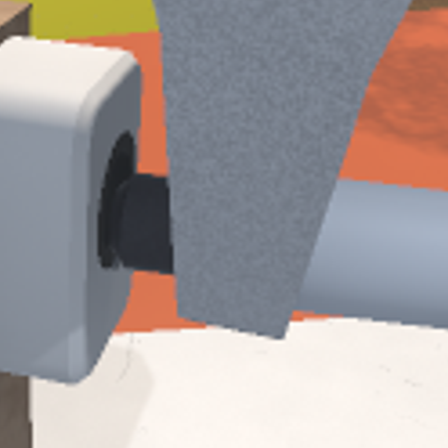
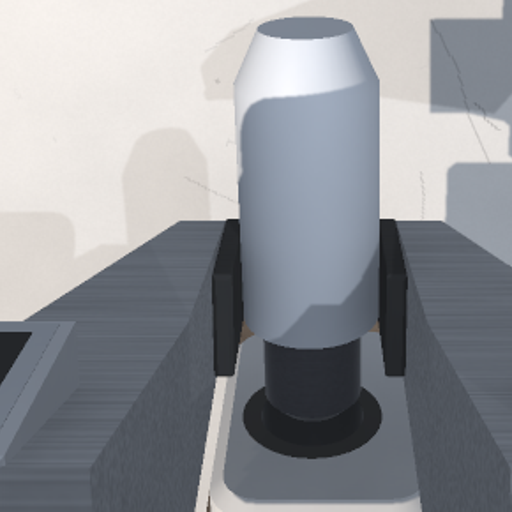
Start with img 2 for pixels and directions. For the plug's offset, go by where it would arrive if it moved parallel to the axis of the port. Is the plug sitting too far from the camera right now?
Yes
